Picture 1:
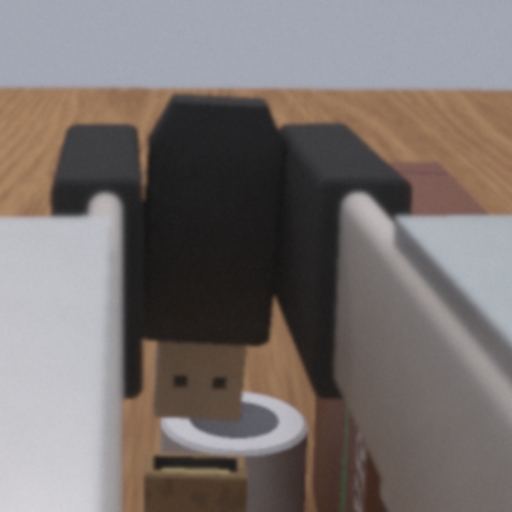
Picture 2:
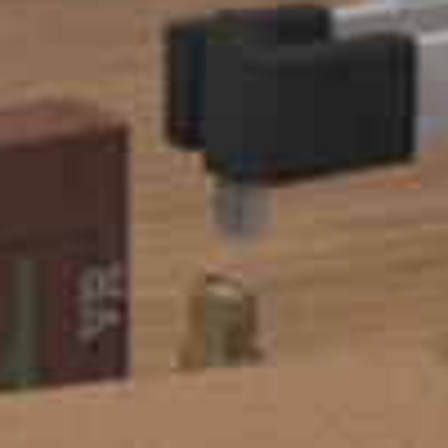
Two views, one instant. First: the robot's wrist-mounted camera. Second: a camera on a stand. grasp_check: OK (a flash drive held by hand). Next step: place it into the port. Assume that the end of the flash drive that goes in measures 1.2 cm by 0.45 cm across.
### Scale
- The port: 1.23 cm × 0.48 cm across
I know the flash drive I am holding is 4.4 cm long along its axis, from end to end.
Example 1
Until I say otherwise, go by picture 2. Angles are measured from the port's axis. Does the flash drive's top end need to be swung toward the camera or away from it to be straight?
The top end needs to be swung toward the camera.
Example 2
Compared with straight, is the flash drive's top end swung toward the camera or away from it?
The top end is swung away from the camera.
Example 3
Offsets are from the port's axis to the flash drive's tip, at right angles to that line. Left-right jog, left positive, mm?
3.4 mm
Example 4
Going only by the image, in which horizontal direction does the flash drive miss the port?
Rightward
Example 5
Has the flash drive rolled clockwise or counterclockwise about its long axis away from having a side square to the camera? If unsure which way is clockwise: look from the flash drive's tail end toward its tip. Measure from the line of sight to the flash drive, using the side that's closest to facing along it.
counterclockwise
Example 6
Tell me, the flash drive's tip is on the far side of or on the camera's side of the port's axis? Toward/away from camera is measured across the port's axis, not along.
far side
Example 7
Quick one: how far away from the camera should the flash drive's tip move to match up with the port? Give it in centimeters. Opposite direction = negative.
-0.19
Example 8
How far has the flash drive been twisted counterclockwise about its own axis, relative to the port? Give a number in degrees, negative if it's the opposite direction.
+4
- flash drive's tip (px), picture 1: (195, 412)
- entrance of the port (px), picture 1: (195, 463)
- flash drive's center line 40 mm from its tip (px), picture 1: (217, 132)
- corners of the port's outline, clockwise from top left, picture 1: (153, 455), (237, 457), (238, 472), (152, 470)
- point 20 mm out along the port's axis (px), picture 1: (196, 332)
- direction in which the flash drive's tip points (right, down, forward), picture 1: [-0.05, 0.96, 0.26]
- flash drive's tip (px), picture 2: (240, 236)
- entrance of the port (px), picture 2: (223, 286)
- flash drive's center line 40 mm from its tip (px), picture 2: (244, 35)
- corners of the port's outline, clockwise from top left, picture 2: (197, 279), (217, 275), (249, 292), (228, 296)
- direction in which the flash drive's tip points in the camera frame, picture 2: [-0.03, 0.98, 0.18]
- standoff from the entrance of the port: 0.96 cm
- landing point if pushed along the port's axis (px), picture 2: (240, 283)
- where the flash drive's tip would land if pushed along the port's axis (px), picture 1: (195, 476)
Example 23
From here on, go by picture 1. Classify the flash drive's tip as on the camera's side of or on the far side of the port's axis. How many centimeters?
camera's side, 0.39 cm
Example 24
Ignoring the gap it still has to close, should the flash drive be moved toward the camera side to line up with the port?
No
